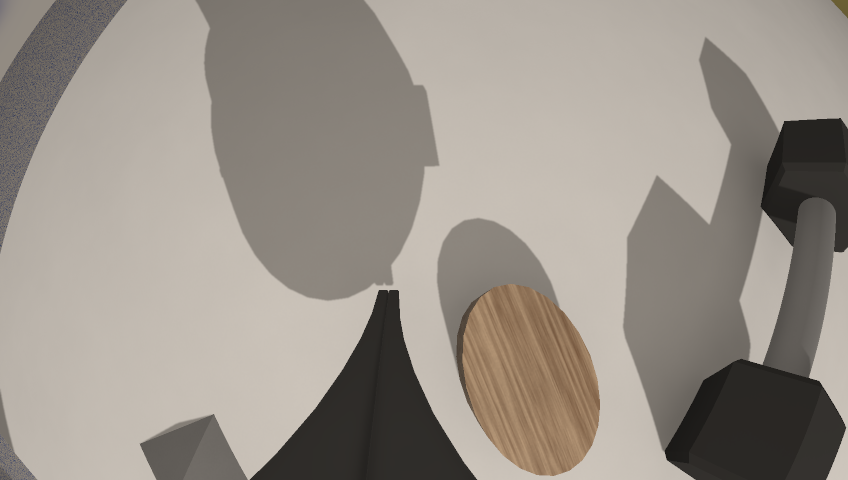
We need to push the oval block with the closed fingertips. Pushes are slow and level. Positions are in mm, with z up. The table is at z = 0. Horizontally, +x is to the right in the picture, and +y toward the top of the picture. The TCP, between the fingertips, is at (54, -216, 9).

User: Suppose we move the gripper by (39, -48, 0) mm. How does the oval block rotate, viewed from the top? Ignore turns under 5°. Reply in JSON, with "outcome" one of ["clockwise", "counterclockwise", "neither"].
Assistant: {"outcome": "counterclockwise"}

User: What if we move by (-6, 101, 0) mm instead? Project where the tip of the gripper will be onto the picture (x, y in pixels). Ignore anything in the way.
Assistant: (383, 59)

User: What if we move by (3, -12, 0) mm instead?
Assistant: (399, 336)

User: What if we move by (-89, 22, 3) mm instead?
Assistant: (171, 234)
